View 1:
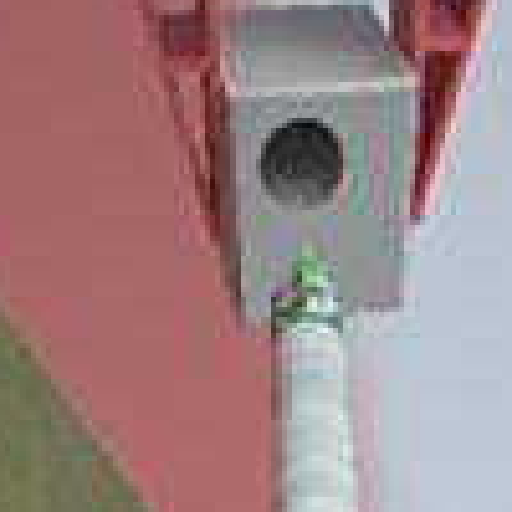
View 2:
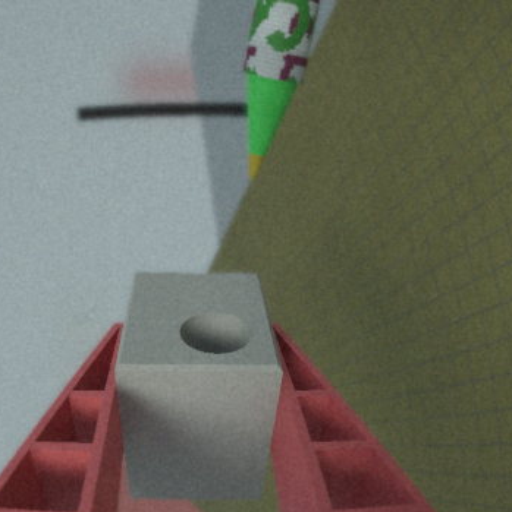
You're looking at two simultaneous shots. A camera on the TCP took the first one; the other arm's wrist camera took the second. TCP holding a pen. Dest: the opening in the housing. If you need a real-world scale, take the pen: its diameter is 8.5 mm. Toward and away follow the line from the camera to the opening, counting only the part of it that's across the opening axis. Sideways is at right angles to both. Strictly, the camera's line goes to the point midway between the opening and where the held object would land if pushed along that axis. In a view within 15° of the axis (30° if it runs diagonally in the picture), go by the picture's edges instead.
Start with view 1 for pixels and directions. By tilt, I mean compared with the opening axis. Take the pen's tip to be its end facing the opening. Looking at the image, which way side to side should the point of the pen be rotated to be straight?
Left

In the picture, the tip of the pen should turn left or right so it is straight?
left

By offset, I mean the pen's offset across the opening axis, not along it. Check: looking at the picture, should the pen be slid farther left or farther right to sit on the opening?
Farther right

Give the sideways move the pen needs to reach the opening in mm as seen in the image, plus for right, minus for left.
+4.1 mm

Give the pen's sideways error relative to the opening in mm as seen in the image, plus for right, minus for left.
-4.1 mm

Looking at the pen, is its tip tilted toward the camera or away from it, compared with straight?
away

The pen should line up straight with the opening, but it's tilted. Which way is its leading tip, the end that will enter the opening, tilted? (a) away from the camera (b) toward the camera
a
